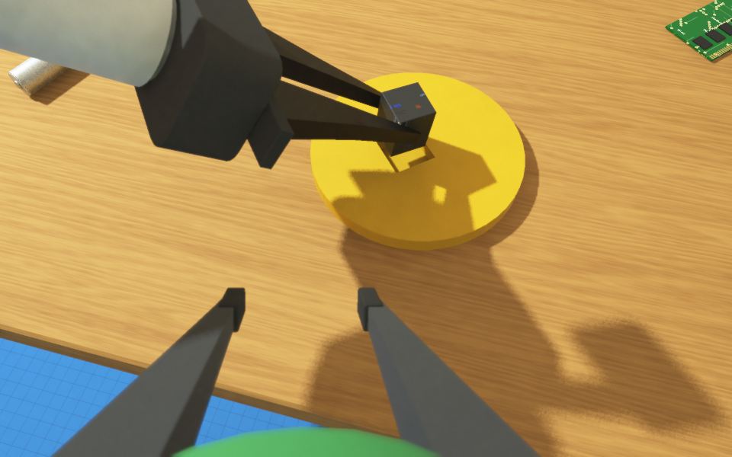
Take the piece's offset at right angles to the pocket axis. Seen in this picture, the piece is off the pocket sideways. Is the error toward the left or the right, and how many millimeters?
Toward the left, 4.0 mm
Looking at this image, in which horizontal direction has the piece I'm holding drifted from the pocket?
To the left.
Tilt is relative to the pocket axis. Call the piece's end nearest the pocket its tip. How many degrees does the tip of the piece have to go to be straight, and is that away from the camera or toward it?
3°, toward the camera
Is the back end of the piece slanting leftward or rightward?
It slants rightward.
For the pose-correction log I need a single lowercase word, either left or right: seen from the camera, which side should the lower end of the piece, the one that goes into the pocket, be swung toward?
right
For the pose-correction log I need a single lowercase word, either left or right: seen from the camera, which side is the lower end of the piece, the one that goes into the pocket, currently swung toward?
left
